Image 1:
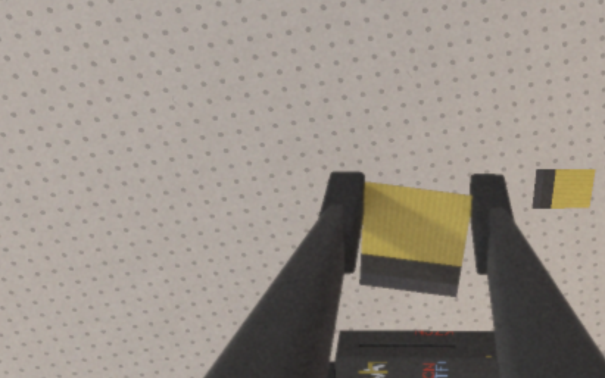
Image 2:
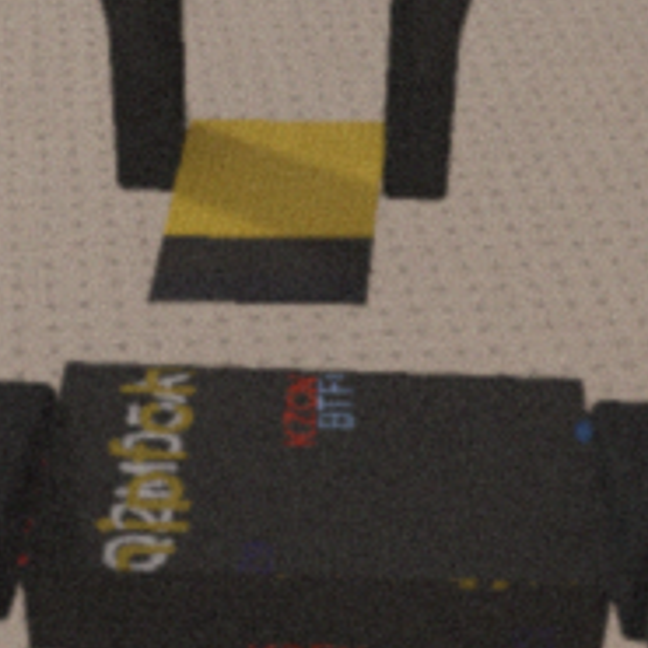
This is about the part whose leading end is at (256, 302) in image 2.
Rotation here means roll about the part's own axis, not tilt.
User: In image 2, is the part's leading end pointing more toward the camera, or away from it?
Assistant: Toward
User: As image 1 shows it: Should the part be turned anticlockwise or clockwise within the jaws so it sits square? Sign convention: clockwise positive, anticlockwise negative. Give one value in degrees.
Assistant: -6
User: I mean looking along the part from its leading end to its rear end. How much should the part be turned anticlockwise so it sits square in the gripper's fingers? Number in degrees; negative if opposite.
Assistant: -6
